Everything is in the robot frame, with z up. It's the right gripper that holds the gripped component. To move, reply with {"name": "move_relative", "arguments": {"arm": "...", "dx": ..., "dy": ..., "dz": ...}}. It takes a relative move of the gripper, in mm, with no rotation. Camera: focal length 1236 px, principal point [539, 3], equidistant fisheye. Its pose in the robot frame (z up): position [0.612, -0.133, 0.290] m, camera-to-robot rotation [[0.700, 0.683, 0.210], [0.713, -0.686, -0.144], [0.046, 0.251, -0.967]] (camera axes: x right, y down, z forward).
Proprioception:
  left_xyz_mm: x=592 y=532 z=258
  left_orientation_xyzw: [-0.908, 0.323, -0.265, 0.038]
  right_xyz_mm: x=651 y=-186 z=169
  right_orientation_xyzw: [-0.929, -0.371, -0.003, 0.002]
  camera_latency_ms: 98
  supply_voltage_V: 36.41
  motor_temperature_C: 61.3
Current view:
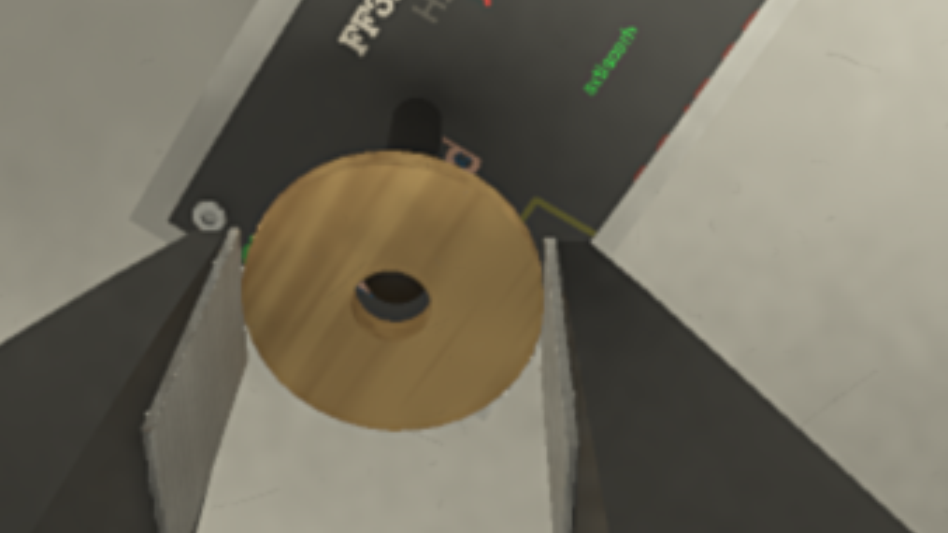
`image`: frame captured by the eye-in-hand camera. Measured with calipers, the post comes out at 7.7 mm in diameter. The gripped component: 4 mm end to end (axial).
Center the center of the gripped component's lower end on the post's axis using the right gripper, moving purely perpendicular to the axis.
{"name": "move_relative", "arguments": {"arm": "right", "dx": 0, "dy": 0, "dz": 0}}
